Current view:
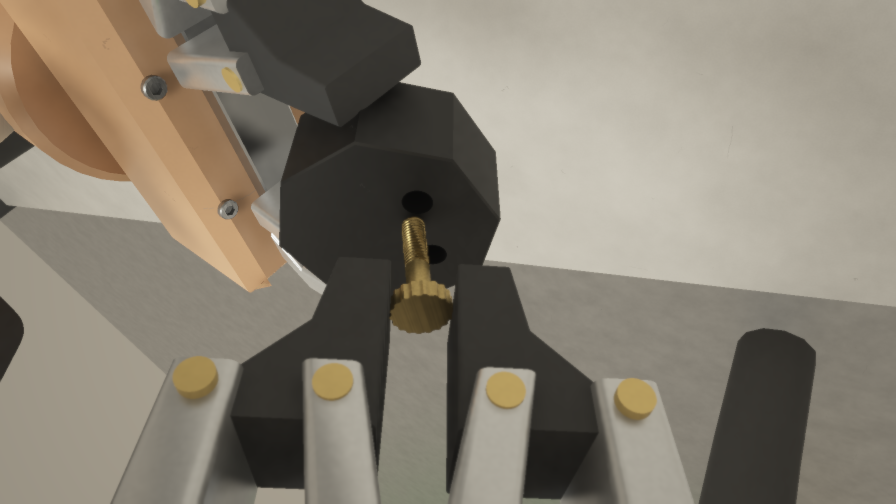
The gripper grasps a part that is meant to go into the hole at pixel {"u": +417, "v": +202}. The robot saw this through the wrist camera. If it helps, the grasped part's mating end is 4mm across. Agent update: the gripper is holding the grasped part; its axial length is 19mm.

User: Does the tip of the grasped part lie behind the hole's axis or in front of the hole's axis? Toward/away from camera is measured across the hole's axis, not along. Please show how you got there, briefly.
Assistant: Leading end at [413, 224], hole at [417, 202]
Gap along the axis ≈ 0.7 mm
Pushed straight in, it lands at [413, 222]
Its miss has a component of 19.9 px away from the viewer
Scale that way ≈ 4.3 px/mm
Offset = 19.9 / 4.3 = 4.6 mm
Final answer: Behind

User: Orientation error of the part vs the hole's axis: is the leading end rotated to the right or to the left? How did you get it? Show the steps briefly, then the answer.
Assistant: Leading end at [413, 224]
10 mm back along its center line: [417, 268]
If it were straight, that would be at [410, 269]
The difference has a component of 7.2 px to the right
At about 6.28 px/mm, that's 7.2 / 6.28 = 1.1 mm
Its tail end leans asin(1.1 / 10) = 6° that way, so its leading end points to the left
Final answer: Left

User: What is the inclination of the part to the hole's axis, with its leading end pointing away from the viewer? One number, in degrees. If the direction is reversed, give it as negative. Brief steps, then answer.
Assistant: Leading end at [413, 224]
10 mm back along its center line: [417, 268]
If it were straight, that would be at [410, 269]
The difference has a component of 1.1 px toward the viewer
At about 4.12 px/mm, that's 1.1 / 4.12 = 0.3 mm
Its tail end leans asin(0.3 / 10) = 2° that way, so its leading end points away from the viewer
Final answer: 2
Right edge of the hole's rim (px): [433, 203]
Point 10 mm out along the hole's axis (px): [414, 246]
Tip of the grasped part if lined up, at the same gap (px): [417, 205]
